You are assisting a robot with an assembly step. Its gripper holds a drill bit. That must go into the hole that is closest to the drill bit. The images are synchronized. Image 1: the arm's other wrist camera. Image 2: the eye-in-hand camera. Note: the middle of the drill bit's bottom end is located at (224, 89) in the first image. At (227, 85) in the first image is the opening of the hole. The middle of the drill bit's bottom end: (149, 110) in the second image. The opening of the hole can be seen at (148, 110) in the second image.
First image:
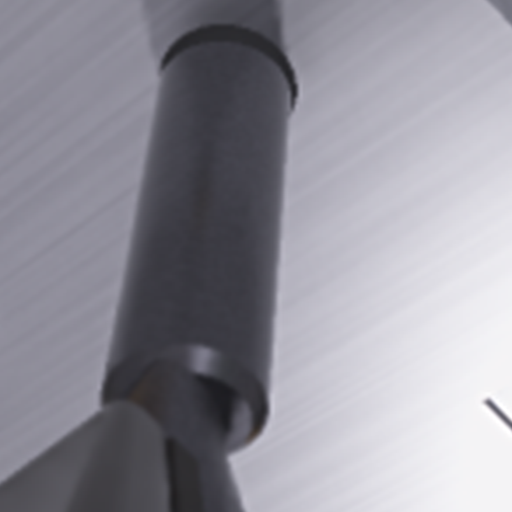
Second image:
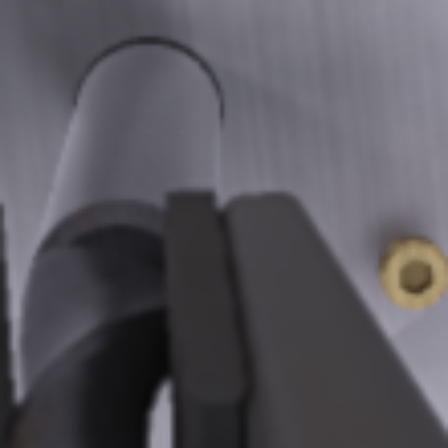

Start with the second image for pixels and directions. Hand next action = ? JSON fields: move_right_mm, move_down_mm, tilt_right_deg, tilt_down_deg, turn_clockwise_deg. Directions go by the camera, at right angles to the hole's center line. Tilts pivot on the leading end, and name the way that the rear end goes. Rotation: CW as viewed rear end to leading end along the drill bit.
{"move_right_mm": 0.0, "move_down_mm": 0.2, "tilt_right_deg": 5, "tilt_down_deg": -2, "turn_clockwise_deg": 0}
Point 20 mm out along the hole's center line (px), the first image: (181, 239)
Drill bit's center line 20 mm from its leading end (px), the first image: (203, 259)
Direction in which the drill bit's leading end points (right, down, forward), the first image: [0.07, -0.60, 0.80]
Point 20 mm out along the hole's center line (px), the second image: (164, 193)
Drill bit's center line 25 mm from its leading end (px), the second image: (130, 234)
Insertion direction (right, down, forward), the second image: [-0.08, -0.10, 0.99]
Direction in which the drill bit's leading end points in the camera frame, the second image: [0.01, -0.13, 0.99]
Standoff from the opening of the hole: 0.6 mm
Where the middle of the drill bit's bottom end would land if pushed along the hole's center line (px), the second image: (148, 108)
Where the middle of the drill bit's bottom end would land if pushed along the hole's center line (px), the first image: (225, 86)
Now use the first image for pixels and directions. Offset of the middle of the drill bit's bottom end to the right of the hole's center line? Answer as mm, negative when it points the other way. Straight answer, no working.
-0.1
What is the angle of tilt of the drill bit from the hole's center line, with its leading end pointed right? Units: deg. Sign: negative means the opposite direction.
-6
